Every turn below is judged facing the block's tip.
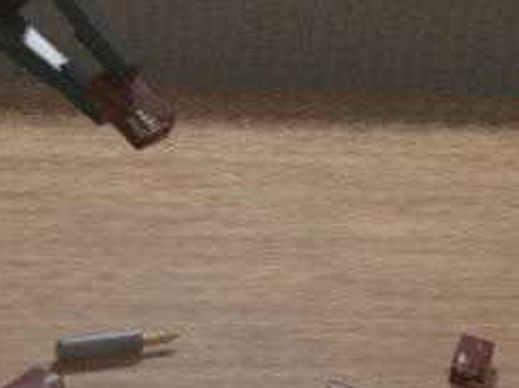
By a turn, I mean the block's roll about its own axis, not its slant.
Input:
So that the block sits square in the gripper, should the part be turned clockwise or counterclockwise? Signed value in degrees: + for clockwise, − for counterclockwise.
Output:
12
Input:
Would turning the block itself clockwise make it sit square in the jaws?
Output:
yes
